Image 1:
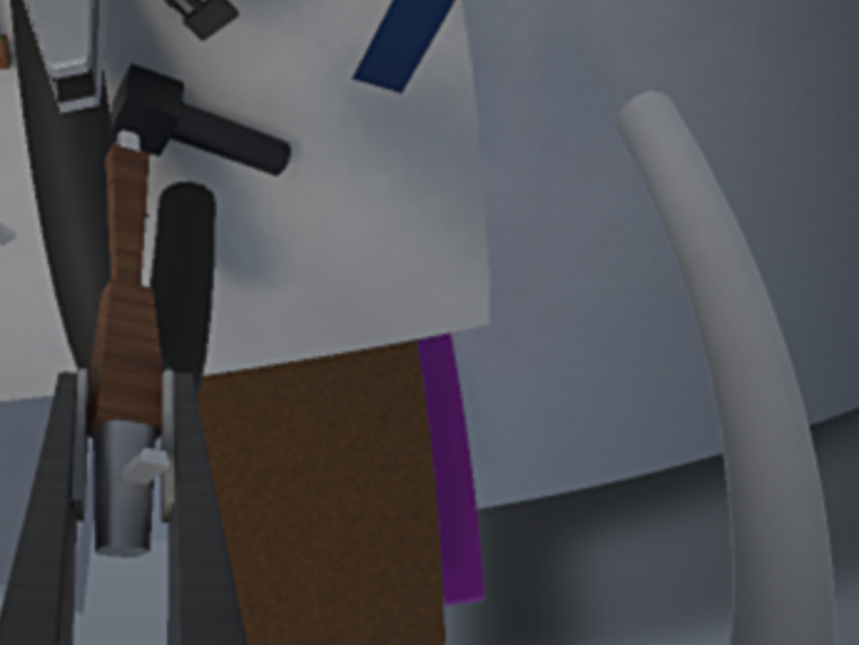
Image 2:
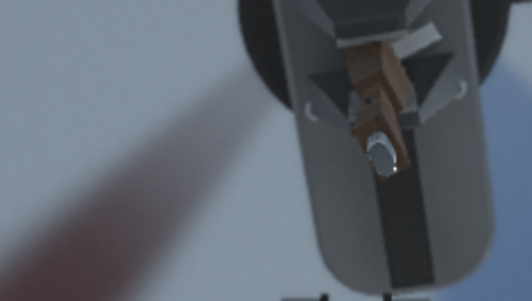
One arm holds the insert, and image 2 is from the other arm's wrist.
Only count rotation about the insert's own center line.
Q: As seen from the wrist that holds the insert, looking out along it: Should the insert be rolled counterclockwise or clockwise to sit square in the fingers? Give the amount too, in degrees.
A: 20° counterclockwise
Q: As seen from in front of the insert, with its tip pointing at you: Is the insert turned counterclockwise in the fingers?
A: yes
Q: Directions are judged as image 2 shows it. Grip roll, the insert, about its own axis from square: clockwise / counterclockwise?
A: counterclockwise
